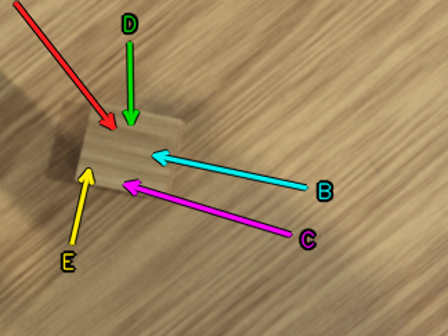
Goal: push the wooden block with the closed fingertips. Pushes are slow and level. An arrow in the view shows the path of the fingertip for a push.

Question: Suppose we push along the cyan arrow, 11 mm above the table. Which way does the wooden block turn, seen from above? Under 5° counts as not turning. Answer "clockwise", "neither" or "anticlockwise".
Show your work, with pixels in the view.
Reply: The push goes from (305, 187) to (154, 155).
In the view, it goes mostly left.
The center of mass is at (131, 151).
The push's line passes through the center of mass.
Pushing left, through the center of mass, slides it with almost no turn.
Answer: neither
